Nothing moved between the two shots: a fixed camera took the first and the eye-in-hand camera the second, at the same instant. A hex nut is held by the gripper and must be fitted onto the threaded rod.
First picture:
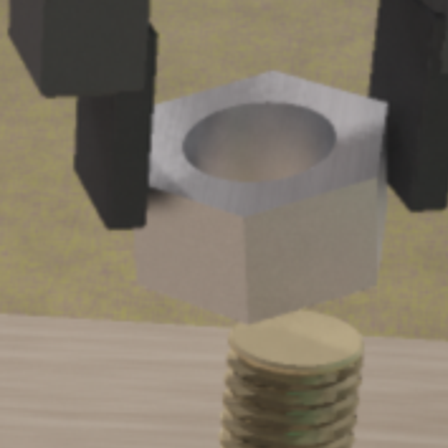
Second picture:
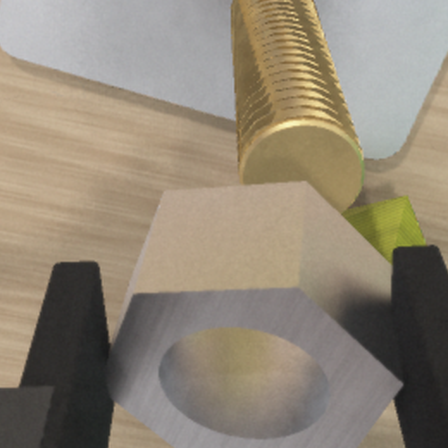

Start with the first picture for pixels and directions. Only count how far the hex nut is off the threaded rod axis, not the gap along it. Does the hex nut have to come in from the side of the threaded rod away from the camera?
No
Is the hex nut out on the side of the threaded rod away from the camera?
No
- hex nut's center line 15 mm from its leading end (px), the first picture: (259, 154)
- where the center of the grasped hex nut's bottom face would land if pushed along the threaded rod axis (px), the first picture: (253, 354)
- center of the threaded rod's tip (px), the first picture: (296, 337)
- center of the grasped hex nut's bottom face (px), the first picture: (263, 249)
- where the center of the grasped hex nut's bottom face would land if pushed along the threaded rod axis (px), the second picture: (253, 204)
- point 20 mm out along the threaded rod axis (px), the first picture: (310, 206)
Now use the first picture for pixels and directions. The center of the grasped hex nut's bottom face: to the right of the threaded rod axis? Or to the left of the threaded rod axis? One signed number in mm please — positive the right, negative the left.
-6
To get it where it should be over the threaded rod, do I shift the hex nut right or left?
right
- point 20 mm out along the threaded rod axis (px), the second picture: (317, 263)
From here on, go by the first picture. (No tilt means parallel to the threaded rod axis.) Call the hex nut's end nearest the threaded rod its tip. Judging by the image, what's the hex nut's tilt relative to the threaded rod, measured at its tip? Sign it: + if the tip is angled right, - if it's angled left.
6°
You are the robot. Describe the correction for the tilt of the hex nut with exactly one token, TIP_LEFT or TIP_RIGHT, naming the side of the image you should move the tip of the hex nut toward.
TIP_LEFT
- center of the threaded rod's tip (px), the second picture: (302, 177)
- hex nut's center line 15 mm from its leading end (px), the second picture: (245, 371)
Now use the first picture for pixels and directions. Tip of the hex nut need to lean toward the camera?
Yes
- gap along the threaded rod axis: 16 mm
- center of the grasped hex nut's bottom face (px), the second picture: (258, 274)
